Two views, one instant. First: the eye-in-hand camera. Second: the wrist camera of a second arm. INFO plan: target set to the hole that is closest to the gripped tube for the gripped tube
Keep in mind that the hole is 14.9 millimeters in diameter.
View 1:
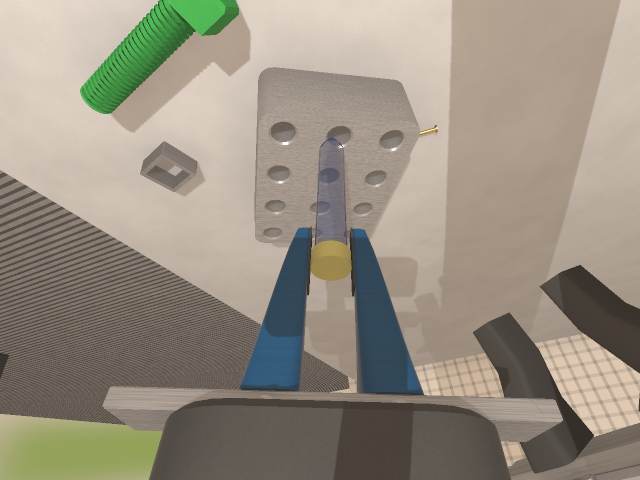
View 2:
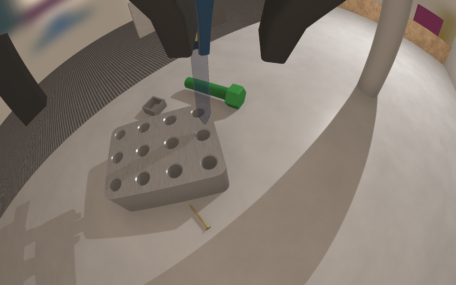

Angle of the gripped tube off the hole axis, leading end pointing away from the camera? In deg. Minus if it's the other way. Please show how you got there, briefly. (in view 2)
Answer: If it were straight, the gripped tube would be seen about 43° from end-on
It's seen about 52° from end-on
Its back end leans 52 - 43 = 9° away from the camera, so its leading end points toward the camera
Answer: -9
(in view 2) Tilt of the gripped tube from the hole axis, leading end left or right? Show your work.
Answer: Leading end at [204, 123]
50 mm back along its center line: [201, 79]
If it were straight, that would be at [195, 85]
The difference has a component of 7.3 px right
At about 1.15 px/mm, that's 7.3 / 1.15 = 6.3 mm
Its back end leans asin(6.3 / 50) = 7° that way, so its leading end points left
Answer: Left
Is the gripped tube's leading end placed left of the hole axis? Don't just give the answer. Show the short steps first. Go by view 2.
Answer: Leading end at [204, 123], hole at [202, 134]
Gap along the axis ≈ 8.1 mm
Pushed straight in, it lands at [206, 128]
Its miss has a component of 5.1 px right
Scale that way ≈ 0.94 px/mm
Offset = 5.1 / 0.94 = 5.4 mm
Answer: No
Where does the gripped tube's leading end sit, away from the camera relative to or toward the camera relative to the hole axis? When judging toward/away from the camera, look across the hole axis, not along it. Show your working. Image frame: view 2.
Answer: View 2: leading end at [204, 123], hole at [202, 134]
View 1: leading end at [331, 138], hole at [339, 137]
Let g be the gap along the axis, d the offset away from view 2's camera, and s the offset to the right in view 2
s ≈ 5.5 mm
In view 2 it looks 10.3 mm out along the axis: 0.64 g + 0.77 d - 0.02 s = 10.3
In view 1 it looks -0.3 mm out along the axis: 0.66 g - 0.25 d - 0.71 s = -0.3
Solving: g = 8.0 mm, d = 6.8 mm
Answer: Away
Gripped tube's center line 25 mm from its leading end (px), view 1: [331, 164]
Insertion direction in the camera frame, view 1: [-0.10, -0.83, 0.55]
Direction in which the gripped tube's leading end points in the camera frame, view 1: [0.03, -0.74, 0.67]
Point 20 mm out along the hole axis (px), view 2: [198, 121]
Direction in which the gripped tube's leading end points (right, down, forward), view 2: [0.00, 0.72, 0.70]
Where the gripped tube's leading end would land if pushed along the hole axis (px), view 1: [330, 129]
